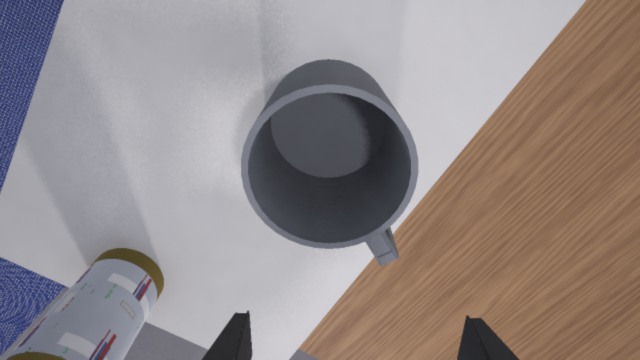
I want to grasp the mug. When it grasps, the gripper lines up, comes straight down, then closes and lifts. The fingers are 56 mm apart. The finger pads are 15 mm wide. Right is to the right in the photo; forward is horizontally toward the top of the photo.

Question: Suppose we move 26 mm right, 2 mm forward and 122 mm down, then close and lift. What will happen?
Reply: It's held firmly, and lifts cleanly.
